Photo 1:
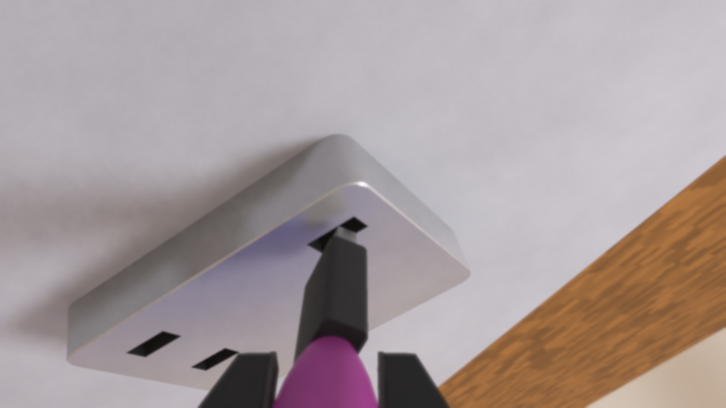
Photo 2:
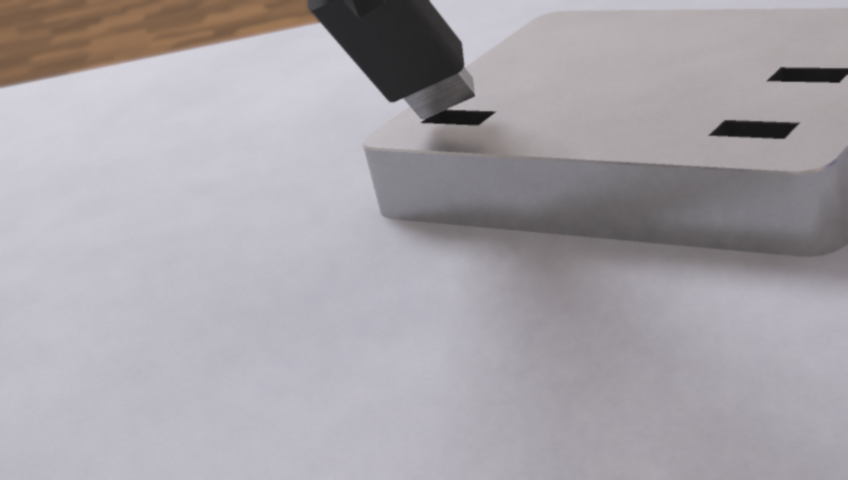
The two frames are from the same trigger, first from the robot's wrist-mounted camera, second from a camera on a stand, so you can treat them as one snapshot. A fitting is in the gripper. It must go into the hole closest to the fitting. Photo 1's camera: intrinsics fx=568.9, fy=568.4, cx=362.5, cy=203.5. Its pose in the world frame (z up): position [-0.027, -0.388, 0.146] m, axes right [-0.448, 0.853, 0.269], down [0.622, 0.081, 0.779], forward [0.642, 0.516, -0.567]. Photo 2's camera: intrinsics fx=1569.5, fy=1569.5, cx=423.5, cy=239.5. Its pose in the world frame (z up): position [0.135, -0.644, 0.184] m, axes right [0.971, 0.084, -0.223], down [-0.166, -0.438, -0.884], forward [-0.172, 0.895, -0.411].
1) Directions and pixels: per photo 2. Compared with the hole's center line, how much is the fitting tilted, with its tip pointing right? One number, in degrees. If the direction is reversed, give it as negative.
+19.7

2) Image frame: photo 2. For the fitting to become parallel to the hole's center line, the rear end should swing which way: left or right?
Right
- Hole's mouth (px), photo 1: (337, 235)
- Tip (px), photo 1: (337, 248)
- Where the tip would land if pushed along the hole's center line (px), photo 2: (453, 121)

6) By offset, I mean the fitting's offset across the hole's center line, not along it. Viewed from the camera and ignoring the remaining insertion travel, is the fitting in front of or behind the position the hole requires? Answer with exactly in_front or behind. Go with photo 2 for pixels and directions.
in_front

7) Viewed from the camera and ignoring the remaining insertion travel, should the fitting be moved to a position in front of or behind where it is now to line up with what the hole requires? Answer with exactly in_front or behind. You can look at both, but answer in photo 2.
behind
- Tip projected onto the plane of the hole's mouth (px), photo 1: (332, 233)
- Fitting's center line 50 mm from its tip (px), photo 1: (326, 382)
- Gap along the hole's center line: 5 mm
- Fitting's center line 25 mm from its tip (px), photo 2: (391, 31)
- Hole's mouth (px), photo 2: (458, 117)

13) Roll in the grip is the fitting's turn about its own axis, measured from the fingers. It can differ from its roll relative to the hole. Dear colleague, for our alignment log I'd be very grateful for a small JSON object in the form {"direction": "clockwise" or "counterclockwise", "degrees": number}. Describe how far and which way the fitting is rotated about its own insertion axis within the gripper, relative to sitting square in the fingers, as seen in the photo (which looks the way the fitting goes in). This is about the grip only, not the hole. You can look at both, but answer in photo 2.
{"direction": "clockwise", "degrees": 25.4}

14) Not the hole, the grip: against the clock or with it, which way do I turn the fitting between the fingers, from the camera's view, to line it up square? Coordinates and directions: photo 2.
against
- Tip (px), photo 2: (448, 100)

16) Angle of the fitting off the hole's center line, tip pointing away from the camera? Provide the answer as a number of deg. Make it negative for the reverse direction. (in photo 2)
+23.4
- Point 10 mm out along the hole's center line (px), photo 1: (346, 264)
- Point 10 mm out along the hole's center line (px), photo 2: (448, 76)

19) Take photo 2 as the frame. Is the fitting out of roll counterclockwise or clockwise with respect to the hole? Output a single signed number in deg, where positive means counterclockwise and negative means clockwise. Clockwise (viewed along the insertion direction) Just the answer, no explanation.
+29.2
